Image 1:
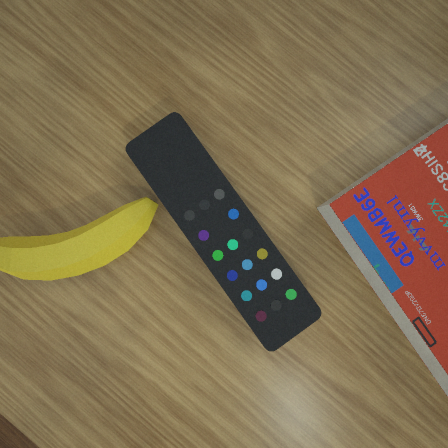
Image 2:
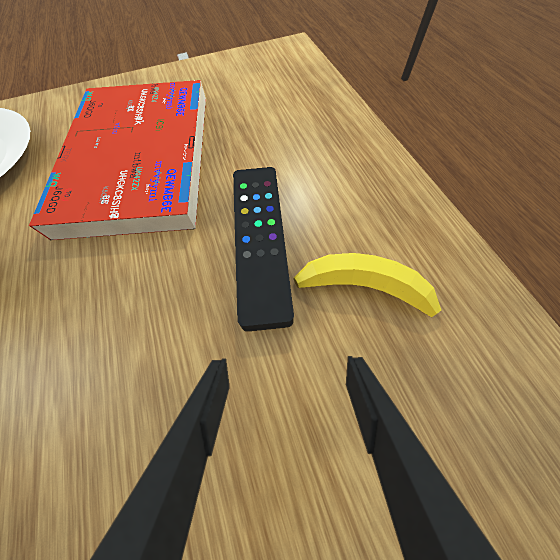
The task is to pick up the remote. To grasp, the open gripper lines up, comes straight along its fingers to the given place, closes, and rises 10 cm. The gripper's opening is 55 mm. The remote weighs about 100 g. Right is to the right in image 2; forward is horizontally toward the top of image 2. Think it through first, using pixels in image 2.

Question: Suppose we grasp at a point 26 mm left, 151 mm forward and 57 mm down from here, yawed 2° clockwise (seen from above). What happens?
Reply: Open fingertips: (227, 204) and (286, 204)
Their height above the table: 27 mm
Way in: clear.
Between the pads: nothing. They close 4 mm short of it.
Answer: The fingers miss it, and close on air.
